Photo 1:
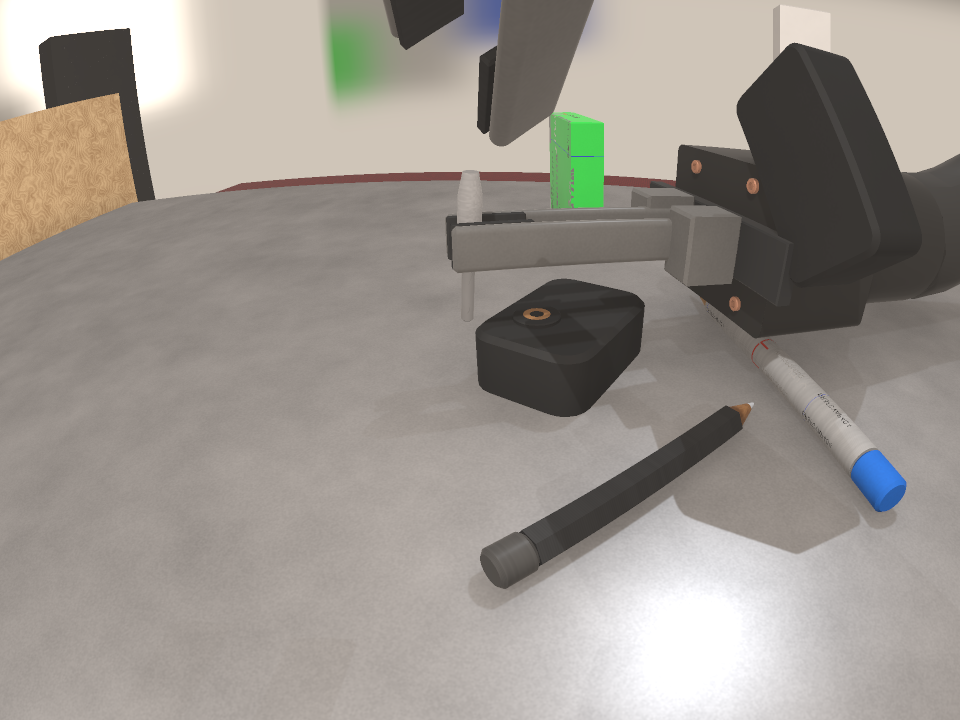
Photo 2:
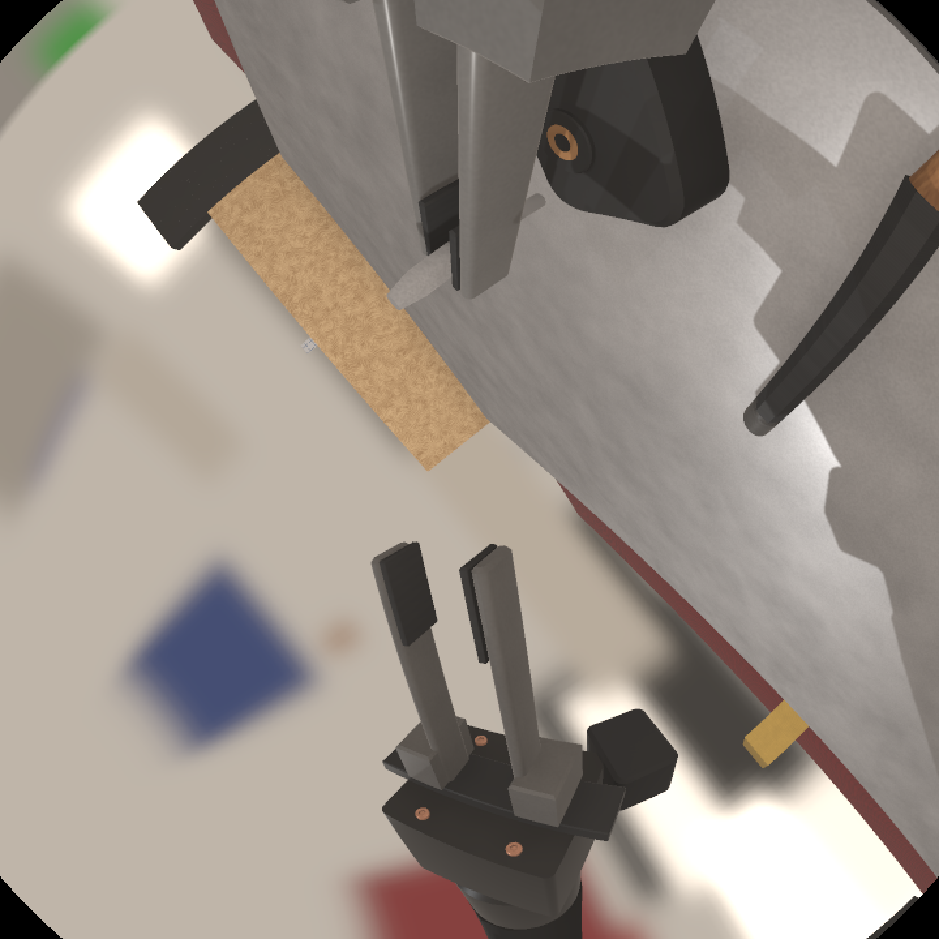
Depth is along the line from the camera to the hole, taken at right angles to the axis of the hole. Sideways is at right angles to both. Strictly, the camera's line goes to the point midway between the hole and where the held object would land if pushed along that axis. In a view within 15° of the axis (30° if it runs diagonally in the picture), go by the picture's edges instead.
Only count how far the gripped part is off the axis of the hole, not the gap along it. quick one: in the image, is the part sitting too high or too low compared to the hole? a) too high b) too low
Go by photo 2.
b
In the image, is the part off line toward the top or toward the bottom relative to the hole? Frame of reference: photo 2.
Toward the bottom
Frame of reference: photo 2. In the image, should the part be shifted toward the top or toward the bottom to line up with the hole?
Toward the top
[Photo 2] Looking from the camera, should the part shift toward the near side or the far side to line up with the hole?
Near side
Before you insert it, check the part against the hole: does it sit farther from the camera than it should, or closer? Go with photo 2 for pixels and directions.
Farther
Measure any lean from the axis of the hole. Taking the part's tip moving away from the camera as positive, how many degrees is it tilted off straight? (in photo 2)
5°
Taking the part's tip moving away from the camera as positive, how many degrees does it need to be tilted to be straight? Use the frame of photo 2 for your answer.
-5°
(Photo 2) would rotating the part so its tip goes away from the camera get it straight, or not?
no
